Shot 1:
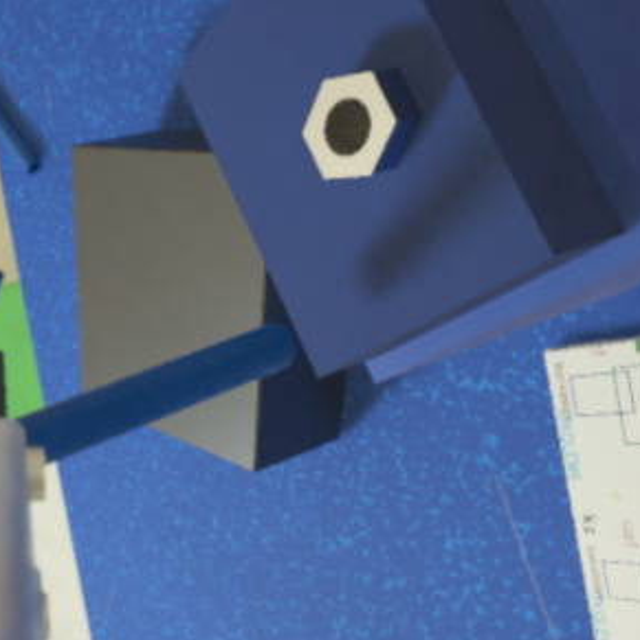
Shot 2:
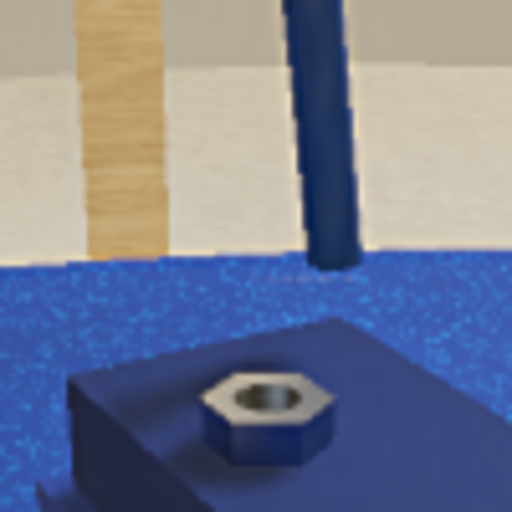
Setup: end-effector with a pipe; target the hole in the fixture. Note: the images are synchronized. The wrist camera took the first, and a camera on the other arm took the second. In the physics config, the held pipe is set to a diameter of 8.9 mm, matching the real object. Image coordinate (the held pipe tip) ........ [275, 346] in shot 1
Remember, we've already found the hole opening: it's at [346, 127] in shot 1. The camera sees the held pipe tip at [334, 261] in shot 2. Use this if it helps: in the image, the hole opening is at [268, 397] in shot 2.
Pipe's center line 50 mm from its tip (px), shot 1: [71, 426]
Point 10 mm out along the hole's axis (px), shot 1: [303, 136]
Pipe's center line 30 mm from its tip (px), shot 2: [319, 73]
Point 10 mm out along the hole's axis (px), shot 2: [268, 328]
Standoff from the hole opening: 6.6 mm
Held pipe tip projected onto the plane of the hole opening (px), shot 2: [334, 301]
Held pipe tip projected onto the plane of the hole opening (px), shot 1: [300, 338]

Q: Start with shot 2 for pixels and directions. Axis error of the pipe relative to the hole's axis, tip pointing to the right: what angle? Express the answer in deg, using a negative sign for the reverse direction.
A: 5

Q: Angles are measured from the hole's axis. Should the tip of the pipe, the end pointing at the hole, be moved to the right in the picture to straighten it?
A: No

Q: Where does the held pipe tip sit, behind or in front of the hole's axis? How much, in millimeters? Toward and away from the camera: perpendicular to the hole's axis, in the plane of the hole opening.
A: Behind, 36.8 mm

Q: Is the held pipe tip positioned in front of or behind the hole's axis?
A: Behind

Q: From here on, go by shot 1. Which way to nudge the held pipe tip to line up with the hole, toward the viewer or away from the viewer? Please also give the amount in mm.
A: Toward, 17.7 mm
